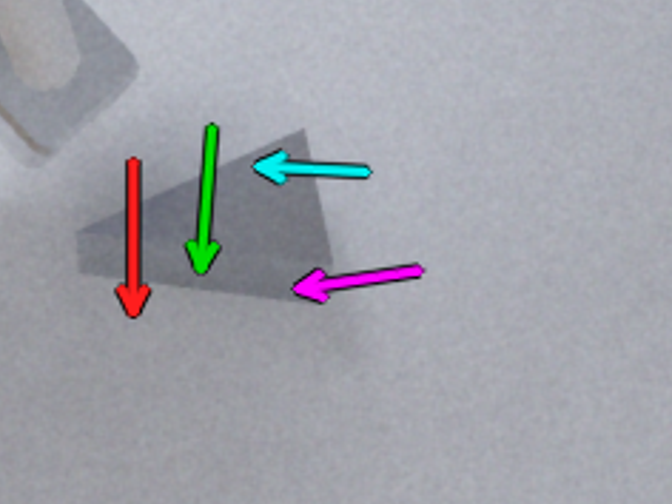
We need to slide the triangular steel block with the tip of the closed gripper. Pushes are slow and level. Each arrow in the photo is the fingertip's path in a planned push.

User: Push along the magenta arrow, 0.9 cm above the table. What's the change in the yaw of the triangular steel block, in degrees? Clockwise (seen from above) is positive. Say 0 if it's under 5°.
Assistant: 28
